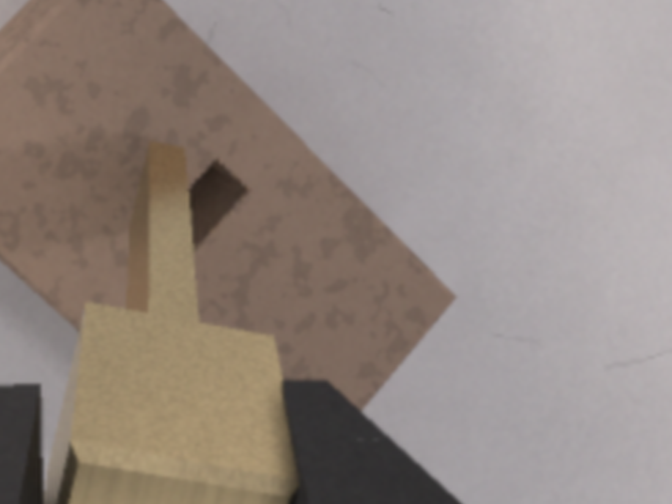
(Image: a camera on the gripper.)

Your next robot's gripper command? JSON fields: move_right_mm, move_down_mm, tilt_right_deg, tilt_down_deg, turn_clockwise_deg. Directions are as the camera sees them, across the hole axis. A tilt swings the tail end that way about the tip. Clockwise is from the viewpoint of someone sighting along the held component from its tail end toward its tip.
{"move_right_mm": 6.9, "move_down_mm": 5.1, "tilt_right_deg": 12, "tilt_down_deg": -13, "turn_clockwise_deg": 34}

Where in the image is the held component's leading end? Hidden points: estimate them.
(157, 185)

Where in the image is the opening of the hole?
(198, 212)

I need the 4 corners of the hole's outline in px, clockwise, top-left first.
(216, 158), (248, 190), (179, 267), (146, 235)

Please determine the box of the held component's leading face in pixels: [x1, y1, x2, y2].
[133, 142, 181, 226]

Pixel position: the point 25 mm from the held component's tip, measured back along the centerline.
(158, 268)

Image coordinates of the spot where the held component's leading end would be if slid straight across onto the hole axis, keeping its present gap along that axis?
(201, 216)

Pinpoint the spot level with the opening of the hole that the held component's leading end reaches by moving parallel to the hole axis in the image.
(154, 182)
